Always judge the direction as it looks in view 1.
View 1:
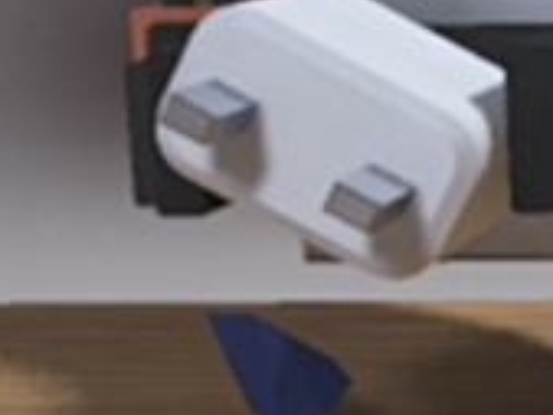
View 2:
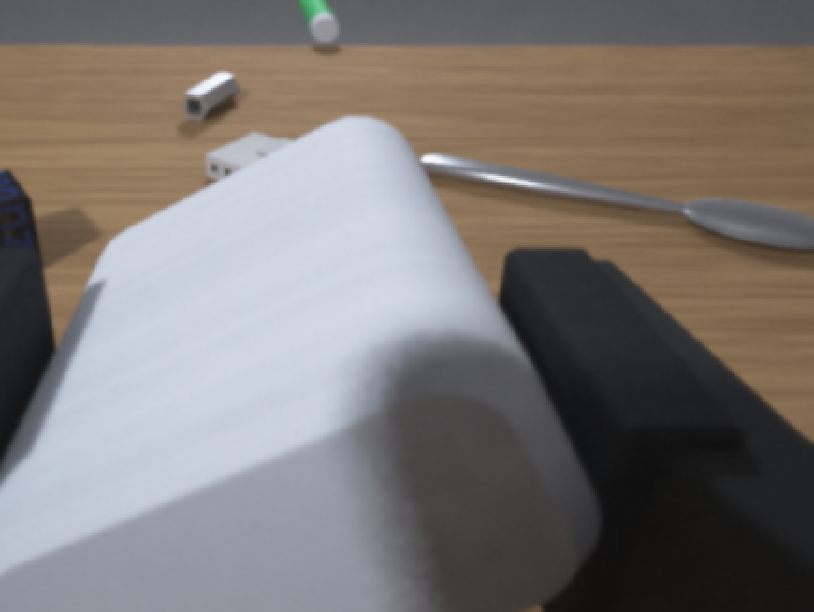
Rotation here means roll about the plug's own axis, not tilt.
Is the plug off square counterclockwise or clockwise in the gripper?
Clockwise
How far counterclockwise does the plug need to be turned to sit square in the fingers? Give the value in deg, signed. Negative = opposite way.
29
